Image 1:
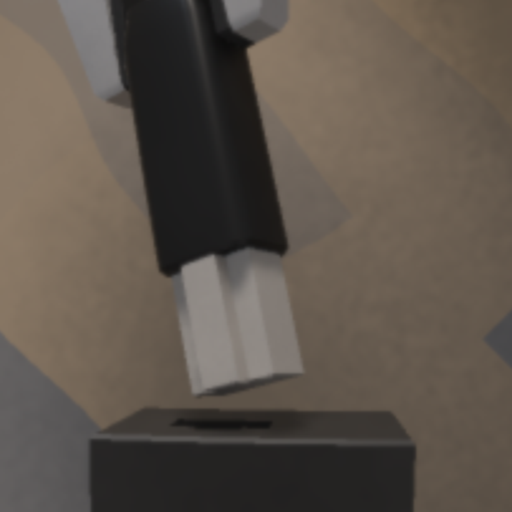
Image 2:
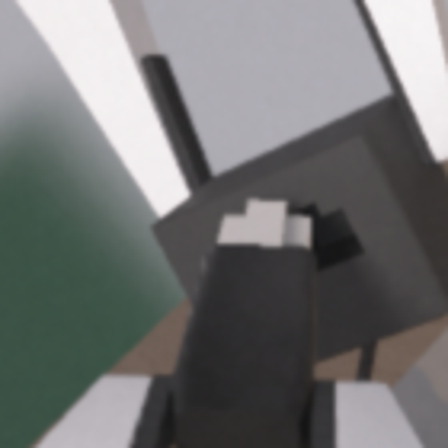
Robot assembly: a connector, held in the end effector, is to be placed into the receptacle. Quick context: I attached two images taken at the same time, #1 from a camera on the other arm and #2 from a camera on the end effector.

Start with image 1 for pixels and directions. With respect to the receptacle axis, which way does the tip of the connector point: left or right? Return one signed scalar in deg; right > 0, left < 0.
11

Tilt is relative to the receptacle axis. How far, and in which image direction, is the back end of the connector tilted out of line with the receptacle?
11° to the left

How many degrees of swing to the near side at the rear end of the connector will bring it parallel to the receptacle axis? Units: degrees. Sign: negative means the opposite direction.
11

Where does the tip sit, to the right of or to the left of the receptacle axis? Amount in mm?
Right, 3.2 mm

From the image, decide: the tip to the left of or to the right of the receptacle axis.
Right

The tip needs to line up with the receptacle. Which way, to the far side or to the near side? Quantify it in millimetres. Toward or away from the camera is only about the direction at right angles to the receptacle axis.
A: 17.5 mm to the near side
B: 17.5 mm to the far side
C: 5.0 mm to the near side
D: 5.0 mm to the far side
D

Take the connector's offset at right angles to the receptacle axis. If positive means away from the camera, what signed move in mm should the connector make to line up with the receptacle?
+5.0 mm

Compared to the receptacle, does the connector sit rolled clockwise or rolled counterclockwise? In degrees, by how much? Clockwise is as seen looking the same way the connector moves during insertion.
Clockwise, 29 degrees
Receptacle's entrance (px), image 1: (222, 423)
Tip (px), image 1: (248, 386)
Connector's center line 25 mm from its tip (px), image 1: (210, 187)
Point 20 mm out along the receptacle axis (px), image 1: (223, 261)
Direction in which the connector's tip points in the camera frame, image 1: [0.19, 0.97, -0.15]
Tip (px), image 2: (267, 238)
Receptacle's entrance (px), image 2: (316, 246)
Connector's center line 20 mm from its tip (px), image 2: (258, 302)
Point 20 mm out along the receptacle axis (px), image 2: (270, 300)
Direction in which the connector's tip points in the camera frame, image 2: [0.03, -0.26, 0.96]
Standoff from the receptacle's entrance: 5.1 mm
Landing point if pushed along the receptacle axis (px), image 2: (279, 226)
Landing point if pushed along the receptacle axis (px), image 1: (248, 429)

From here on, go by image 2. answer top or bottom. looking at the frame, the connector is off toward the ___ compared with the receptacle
top

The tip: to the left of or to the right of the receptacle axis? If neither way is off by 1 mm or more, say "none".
Left

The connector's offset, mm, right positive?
-5.4 mm
